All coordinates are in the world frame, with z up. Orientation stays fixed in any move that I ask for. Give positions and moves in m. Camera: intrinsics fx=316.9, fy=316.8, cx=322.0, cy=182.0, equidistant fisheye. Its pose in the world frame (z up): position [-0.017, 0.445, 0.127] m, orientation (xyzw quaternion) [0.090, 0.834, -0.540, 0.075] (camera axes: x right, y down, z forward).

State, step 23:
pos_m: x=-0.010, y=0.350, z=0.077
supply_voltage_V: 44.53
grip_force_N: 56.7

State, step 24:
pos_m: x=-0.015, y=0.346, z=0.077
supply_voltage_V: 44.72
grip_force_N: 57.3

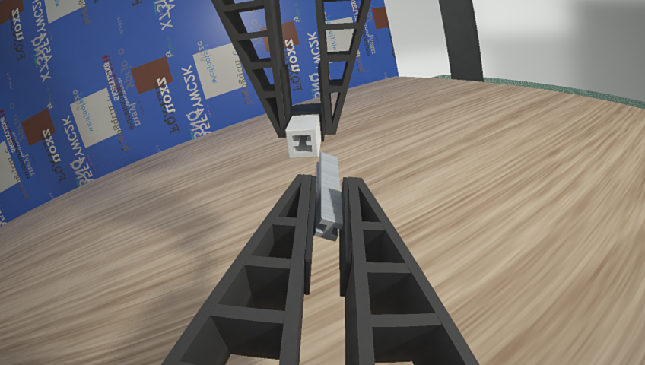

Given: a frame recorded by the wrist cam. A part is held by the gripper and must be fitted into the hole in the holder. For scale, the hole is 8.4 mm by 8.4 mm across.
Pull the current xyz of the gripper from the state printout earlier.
x=-0.015, y=0.346, z=0.077

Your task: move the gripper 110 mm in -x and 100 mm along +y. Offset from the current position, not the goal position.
x=-0.110, y=0.100, z=0.000

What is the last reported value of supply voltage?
44.72 V

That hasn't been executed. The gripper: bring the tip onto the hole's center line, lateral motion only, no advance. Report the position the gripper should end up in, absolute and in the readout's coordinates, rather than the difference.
x=-0.006, y=0.345, z=0.086
